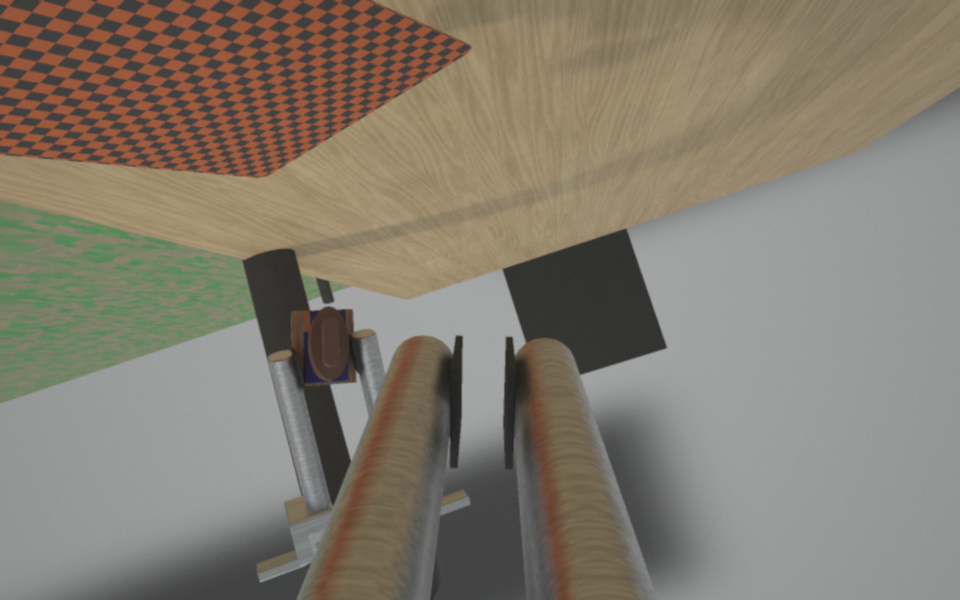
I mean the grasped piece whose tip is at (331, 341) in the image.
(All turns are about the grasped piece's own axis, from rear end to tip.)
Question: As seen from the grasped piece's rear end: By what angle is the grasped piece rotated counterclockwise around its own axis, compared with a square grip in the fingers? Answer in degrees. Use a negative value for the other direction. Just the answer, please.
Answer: 12.2
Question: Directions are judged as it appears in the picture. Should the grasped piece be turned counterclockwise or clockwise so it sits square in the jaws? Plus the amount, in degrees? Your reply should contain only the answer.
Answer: 12.2° counterclockwise
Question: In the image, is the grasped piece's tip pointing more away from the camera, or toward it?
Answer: toward
